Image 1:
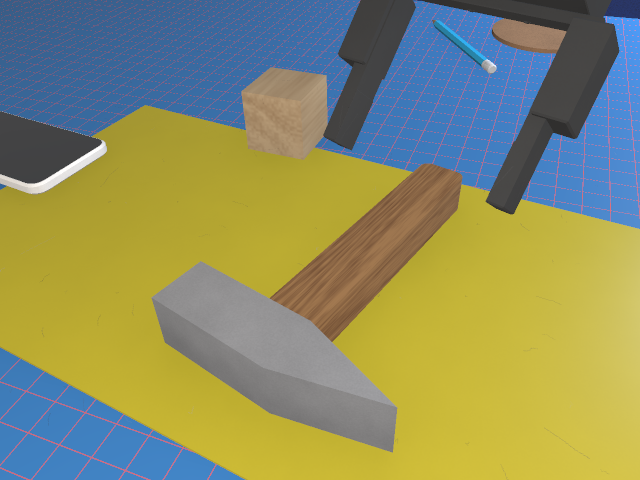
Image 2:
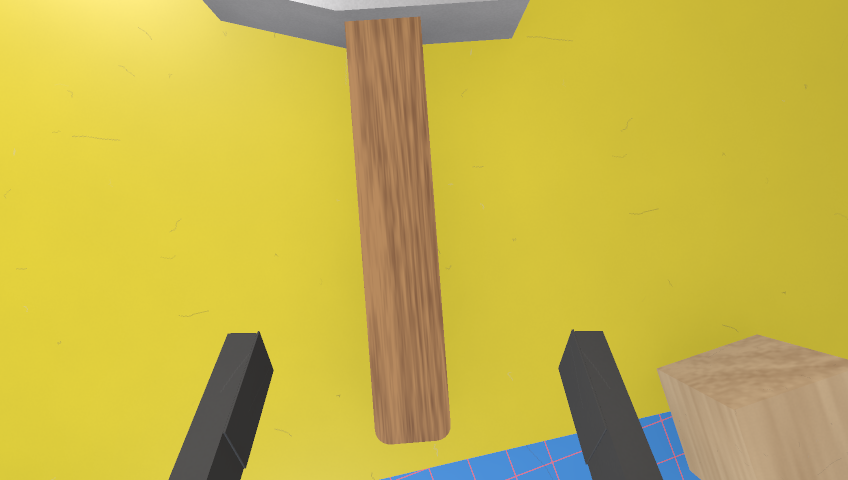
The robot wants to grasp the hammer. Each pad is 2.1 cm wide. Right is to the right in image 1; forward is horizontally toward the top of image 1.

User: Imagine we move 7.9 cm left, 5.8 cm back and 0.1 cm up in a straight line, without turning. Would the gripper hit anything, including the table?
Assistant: No
